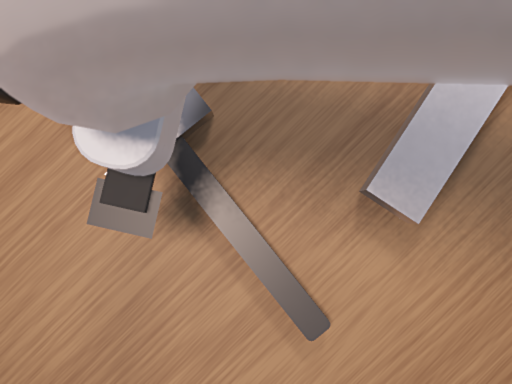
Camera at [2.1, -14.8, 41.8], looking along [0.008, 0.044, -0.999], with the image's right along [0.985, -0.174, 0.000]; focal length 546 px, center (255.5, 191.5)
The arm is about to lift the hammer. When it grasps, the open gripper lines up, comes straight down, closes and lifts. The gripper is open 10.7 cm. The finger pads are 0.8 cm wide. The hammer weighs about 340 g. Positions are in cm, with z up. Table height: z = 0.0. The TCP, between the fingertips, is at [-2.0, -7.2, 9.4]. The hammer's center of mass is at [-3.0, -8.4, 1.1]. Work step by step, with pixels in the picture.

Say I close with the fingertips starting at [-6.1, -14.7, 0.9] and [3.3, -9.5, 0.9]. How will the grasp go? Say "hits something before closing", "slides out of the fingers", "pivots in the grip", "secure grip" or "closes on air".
Open fingertips: [148, 233] and [259, 143]
Their height above the table: 0.9 cm
Way in: clear.
The fingers overlap it by 0.8 cm from their tips.
Width at the pads: 2.0 cm
Once gripped, the pads press on it head-on.
Weight: about 340 g
Center of mass: [174, 143], 4.0 cm horizontally from the middle of where it's gripped
The pads can hold that.
Answer: secure grip
